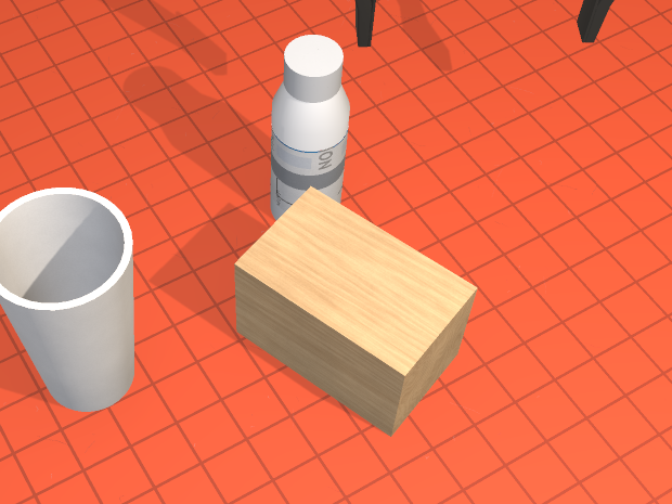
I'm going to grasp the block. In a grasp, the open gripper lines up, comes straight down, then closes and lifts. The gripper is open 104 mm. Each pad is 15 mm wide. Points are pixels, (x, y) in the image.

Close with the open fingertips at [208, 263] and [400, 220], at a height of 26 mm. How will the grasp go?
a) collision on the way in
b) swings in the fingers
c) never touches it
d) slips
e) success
d
